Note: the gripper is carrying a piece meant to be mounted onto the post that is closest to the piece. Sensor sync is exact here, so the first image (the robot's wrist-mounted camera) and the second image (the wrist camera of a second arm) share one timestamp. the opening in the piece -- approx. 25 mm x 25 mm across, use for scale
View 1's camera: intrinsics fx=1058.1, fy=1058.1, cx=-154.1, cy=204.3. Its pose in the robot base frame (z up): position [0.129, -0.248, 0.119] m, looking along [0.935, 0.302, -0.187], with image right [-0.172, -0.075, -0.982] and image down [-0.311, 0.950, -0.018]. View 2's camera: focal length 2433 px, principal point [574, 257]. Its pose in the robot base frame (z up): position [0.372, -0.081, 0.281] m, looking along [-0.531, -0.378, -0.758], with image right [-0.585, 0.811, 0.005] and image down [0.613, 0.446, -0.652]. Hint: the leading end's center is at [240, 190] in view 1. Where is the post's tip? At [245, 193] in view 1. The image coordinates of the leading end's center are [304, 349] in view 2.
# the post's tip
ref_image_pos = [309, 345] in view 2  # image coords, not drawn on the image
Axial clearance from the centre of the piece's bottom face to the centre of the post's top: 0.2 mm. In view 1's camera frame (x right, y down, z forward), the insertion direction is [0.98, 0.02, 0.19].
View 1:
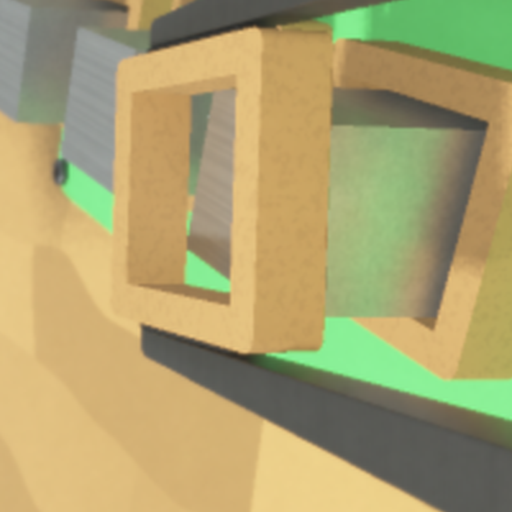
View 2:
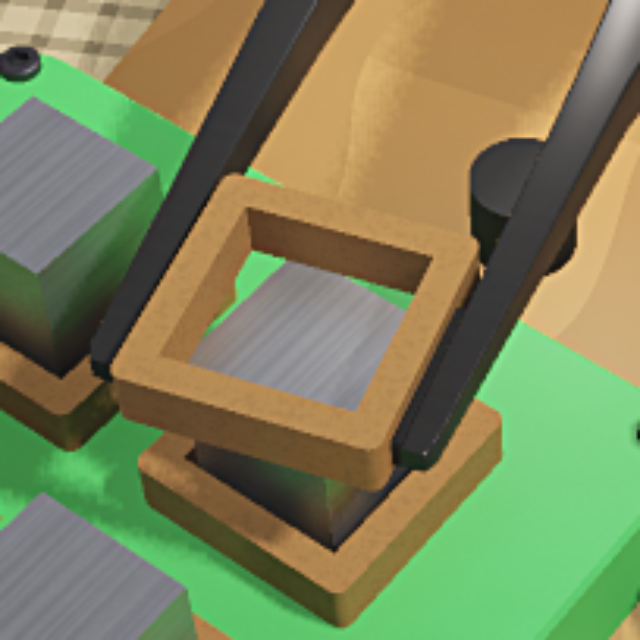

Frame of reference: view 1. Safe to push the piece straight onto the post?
Not yet. Twist the piece 17° clockwise, as seen from its rear end. Then push it straight on.
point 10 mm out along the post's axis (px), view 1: [168, 191]
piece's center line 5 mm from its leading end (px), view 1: [202, 189]
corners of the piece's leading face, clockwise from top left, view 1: [175, 63], [335, 29], [325, 354], [167, 313]
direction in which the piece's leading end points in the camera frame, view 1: [0.98, 0.02, 0.19]
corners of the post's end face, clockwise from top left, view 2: [179, 361], [298, 249], [438, 330], [321, 449]
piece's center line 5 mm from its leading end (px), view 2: [300, 323]
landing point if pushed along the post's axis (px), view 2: [304, 350]
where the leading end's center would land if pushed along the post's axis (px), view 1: [241, 190]
